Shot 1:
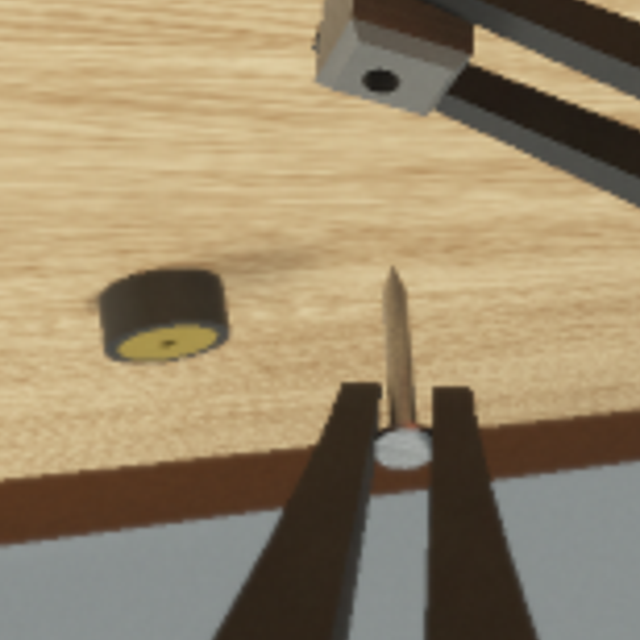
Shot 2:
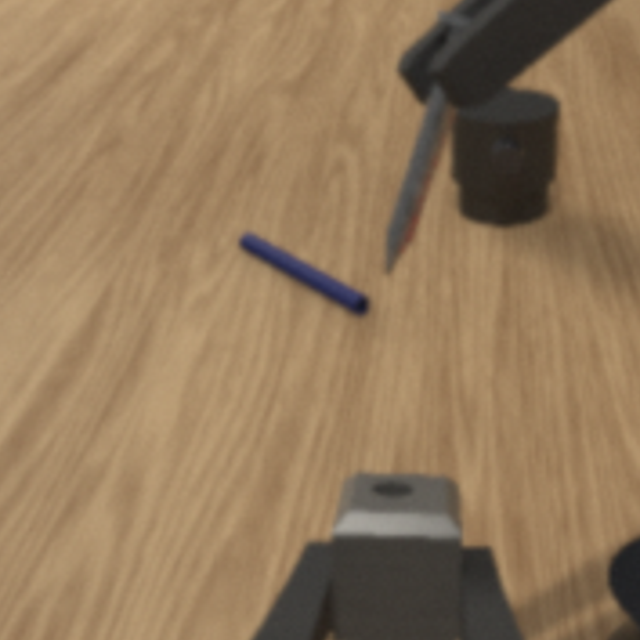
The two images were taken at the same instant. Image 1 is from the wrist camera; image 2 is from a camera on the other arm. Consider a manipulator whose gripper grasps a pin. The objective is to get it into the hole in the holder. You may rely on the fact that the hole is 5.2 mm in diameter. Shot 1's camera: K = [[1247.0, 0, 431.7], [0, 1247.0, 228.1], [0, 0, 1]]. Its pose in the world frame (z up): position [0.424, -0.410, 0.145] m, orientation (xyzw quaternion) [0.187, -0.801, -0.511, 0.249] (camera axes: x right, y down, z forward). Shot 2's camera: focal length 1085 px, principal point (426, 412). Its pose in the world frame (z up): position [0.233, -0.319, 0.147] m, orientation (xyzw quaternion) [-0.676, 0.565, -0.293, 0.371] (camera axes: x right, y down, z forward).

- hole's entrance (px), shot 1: (381, 81)
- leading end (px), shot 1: (392, 266)
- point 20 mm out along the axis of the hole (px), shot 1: (371, 209)
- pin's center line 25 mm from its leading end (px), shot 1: (403, 429)
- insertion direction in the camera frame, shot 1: [0.04, -0.86, 0.51]
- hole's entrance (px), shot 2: (392, 489)
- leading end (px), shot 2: (386, 275)
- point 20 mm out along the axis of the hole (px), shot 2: (397, 326)
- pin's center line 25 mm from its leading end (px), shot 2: (461, 48)
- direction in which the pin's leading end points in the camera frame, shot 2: [-0.32, 0.91, 0.27]
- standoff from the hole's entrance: 0.0265 m
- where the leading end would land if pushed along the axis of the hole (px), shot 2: (381, 500)
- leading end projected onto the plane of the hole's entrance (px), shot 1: (403, 94)
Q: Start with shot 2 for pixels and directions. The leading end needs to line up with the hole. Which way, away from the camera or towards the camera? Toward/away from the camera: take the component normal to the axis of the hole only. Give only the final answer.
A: away
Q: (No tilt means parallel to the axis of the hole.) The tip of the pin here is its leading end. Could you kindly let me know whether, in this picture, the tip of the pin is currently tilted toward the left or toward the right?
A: The tip is tilted toward the left.
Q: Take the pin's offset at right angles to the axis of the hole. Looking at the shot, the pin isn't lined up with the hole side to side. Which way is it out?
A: Left
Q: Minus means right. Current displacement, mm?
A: 1.3 mm
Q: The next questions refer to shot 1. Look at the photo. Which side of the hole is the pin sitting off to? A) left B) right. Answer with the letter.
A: B
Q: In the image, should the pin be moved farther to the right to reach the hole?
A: No
